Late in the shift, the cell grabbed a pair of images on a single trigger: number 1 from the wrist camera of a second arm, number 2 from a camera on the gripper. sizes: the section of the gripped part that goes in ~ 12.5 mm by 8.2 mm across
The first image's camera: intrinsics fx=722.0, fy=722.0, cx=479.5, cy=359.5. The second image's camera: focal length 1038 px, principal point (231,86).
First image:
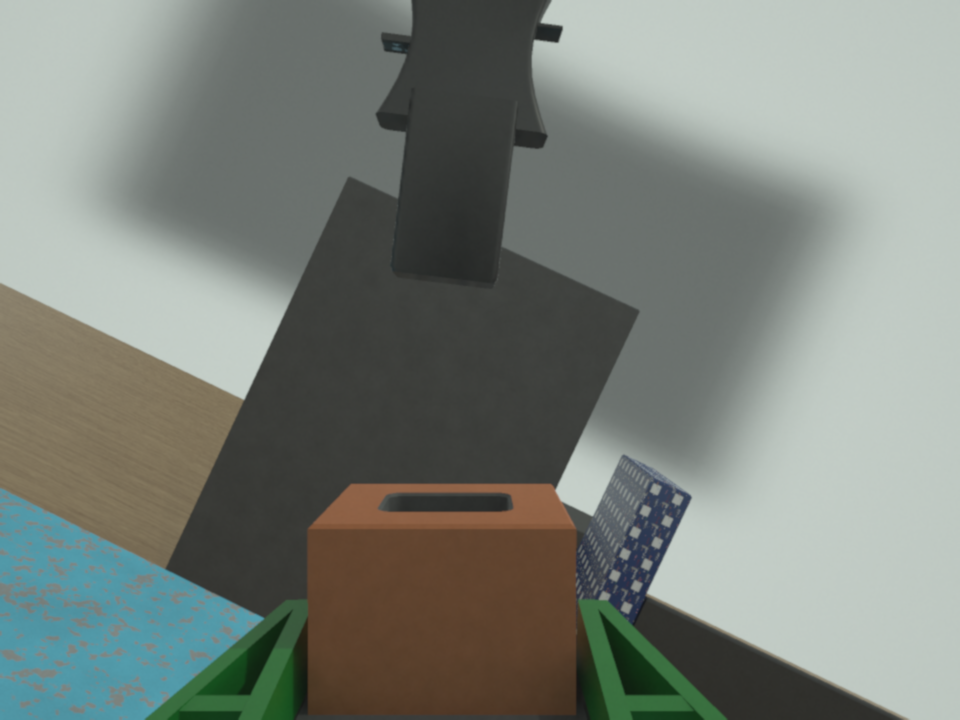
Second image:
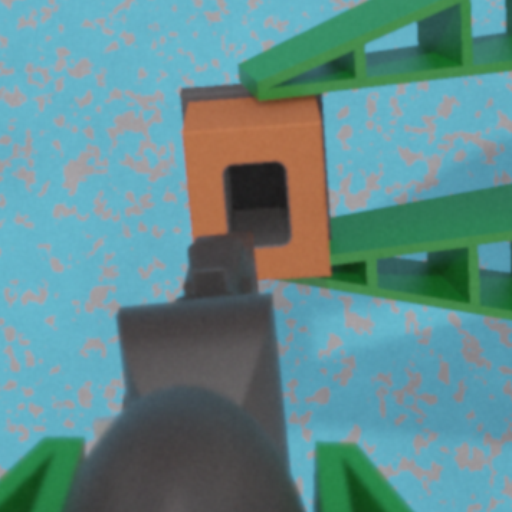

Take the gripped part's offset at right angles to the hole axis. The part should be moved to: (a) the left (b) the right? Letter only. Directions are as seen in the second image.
b
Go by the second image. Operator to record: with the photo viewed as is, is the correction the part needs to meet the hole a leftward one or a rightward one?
Rightward
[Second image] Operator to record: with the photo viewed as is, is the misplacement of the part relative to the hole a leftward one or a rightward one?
Leftward
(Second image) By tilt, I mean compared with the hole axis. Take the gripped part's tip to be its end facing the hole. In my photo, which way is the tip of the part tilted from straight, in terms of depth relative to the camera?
Away from the camera
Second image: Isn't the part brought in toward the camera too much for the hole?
No
